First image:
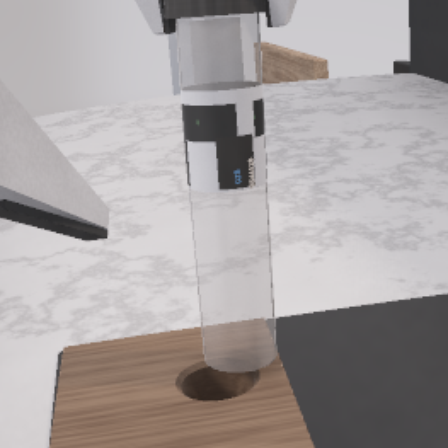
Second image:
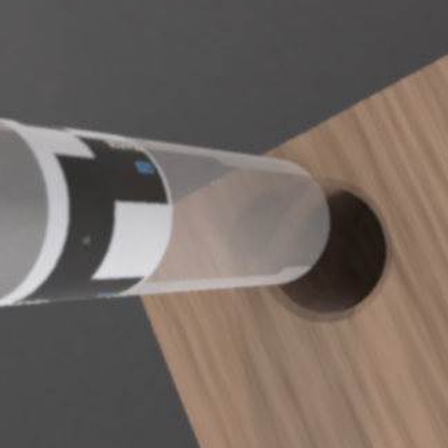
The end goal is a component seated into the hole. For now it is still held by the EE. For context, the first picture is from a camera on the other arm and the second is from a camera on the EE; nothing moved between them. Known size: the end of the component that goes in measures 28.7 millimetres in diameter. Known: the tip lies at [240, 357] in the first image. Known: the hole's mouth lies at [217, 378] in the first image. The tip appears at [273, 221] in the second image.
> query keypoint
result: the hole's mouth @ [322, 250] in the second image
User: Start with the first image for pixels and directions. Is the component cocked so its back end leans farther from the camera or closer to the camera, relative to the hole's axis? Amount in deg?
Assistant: 2° farther
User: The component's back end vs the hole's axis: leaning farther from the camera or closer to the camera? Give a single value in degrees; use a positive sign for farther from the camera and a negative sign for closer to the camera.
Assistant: 2
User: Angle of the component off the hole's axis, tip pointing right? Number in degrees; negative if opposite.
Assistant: -1
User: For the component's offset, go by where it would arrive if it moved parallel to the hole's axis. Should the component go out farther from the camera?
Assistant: No
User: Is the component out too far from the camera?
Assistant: Yes
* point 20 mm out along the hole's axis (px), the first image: [212, 332]
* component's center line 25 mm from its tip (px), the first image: [236, 299]
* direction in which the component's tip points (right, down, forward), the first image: [0.04, 0.88, 0.48]
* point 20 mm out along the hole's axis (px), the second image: [289, 251]
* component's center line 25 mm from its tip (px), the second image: [222, 219]
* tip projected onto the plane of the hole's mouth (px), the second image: [279, 221]
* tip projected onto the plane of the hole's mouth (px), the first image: [241, 366]
